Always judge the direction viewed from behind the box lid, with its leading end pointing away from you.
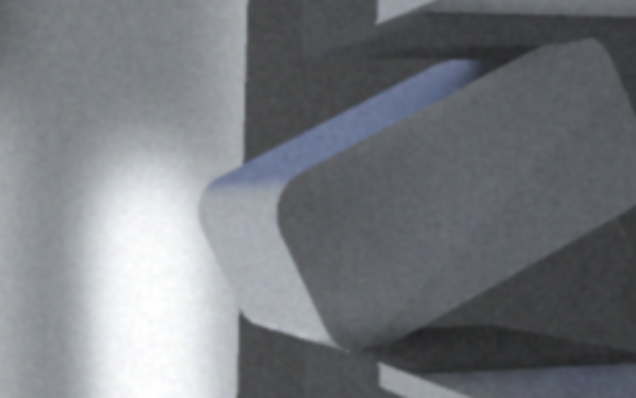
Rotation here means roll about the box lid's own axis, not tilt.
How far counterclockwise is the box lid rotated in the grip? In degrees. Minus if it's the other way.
26
